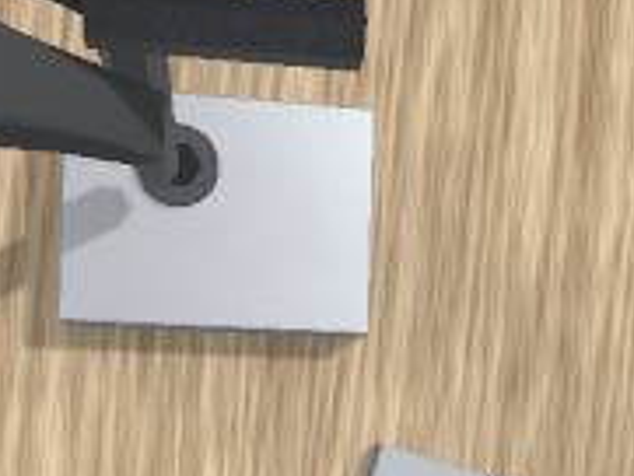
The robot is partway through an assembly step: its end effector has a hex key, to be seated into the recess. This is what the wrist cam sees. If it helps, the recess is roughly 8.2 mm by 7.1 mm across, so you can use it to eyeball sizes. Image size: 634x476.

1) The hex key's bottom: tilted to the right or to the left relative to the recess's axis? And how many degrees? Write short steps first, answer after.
Bottom at [155, 167]
50 mm back along its center line: [135, 67]
If it were straight, that would be at [135, 67]
The difference has a component of 0.0 px to the left
At about 9.1 px/mm, that's 0.0 / 9.1 = 0.0 mm
Its rear end leans asin(0.0 / 50) = 0° that way
Answer: 0°
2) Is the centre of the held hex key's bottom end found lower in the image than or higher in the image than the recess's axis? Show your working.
Bottom at [155, 167], recess at [177, 164]
Gap along the axis ≈ 10.6 mm
Pushed straight in, it lands at [158, 181]
Its miss has a component of 17.8 px toward the bottom of the picture
Scale that way ≈ 5.92 px/mm
Offset = 17.8 / 5.92 = 3.0 mm
Answer: Lower
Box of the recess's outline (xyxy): [154, 142, 200, 185]
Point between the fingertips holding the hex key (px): [152, 67]
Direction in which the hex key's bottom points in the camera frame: [-0.20, 0.00, 0.98]
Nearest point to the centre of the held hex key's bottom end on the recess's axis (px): [176, 149]
